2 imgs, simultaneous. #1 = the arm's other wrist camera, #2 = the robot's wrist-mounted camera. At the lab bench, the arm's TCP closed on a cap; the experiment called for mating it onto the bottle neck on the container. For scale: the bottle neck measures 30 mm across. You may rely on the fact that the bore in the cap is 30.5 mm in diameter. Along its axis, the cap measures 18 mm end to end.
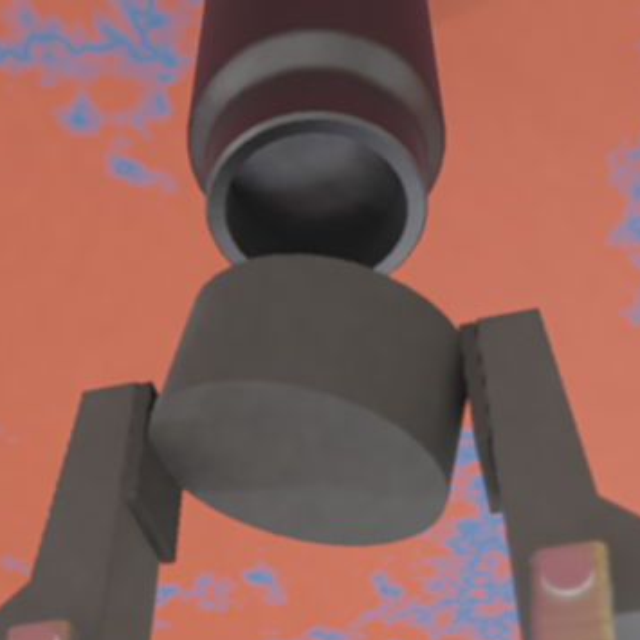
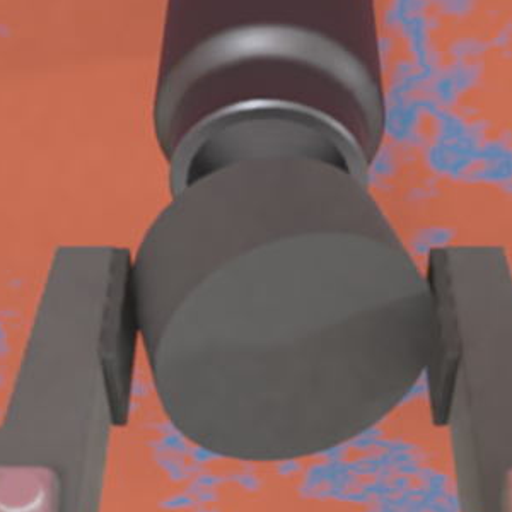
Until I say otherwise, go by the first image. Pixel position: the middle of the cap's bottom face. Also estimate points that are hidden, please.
(329, 350)
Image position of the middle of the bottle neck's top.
(316, 213)
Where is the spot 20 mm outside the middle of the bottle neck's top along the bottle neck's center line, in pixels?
(316, 312)
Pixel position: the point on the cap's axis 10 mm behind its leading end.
(311, 417)
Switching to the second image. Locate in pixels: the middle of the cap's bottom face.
(262, 272)
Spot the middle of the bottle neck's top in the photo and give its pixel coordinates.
(268, 186)
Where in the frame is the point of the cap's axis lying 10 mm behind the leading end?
(282, 317)
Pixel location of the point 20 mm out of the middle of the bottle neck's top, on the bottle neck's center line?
(267, 280)
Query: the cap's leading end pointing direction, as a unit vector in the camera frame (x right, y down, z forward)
[-0.27, -0.61, 0.75]
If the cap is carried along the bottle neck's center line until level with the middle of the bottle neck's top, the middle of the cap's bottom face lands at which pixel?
(264, 164)
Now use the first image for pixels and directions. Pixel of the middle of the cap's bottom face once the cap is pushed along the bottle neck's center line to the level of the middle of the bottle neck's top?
(328, 237)
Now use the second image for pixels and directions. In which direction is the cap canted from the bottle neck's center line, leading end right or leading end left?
Left
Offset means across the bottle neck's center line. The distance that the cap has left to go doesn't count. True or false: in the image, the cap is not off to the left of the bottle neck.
False
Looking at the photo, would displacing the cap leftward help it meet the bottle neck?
No
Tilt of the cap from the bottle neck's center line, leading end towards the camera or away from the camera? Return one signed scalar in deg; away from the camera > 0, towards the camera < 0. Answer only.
8
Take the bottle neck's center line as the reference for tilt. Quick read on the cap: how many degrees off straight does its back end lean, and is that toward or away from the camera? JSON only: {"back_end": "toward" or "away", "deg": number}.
{"back_end": "toward", "deg": 8}
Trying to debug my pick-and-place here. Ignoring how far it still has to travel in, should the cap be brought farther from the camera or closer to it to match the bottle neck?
Farther
